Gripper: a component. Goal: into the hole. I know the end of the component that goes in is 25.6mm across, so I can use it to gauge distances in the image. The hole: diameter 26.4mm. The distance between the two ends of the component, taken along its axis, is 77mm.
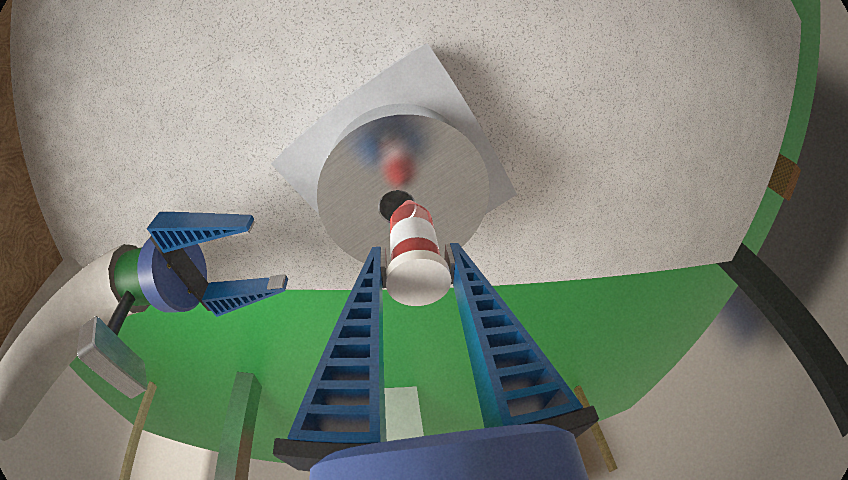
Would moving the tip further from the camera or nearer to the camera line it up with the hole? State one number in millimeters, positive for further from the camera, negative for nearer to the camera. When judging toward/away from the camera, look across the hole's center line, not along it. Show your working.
Tip at (409, 204), hole at (397, 207)
Gap along the axis ≈ 17.9 mm
Pushed straight in, it lands at (406, 192)
Its miss has a component of 13.2 px nearer to the camera
Scale that way ≈ 1.21 px/mm
Offset = 13.2 / 1.21 = 10.9 mm
Answer: 10.9
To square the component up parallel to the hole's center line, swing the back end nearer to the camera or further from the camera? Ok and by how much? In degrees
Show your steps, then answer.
If it were straight, the component would be seen about 28° from end-on
It's seen about 29° from end-on
Its back end leans 29 - 28 = 1° further from the camera, so its tip points nearer to the camera
Answer: Nearer, 1 deg
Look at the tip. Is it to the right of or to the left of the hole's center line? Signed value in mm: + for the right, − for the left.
8.7
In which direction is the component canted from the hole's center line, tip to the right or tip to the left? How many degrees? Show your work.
Tip at (409, 204)
50 mm back along its center line: (414, 249)
If it were straight, that would be at (417, 247)
The difference has a component of 3.4 px to the left
At about 1.87 px/mm, that's 3.4 / 1.87 = 1.8 mm
Its back end leans asin(1.8 / 50) = 2° that way, so its tip points to the right
Answer: Right, 2 deg
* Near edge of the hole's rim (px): (394, 191)
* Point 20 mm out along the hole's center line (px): (398, 221)
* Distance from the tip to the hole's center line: 13.9 mm
